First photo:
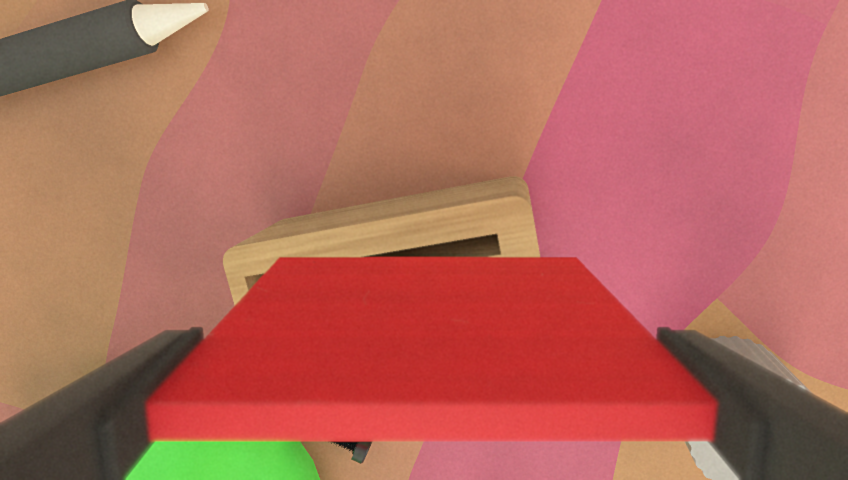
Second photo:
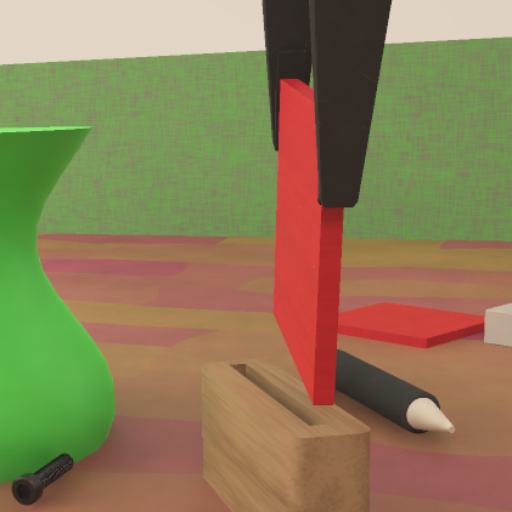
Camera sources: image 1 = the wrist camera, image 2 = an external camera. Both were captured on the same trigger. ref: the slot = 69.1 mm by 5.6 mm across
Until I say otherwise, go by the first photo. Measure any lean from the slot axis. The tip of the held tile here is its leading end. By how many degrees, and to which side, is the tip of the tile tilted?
8° to the left
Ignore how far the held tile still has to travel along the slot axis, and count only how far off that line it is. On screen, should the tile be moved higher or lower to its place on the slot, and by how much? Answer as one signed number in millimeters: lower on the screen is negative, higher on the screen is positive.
-4.6 mm
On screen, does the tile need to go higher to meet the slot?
No
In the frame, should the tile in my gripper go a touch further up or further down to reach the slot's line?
down
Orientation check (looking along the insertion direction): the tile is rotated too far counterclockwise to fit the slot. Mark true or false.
False
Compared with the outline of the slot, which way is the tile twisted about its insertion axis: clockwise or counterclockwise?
It's twisted clockwise.
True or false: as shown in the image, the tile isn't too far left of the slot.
True
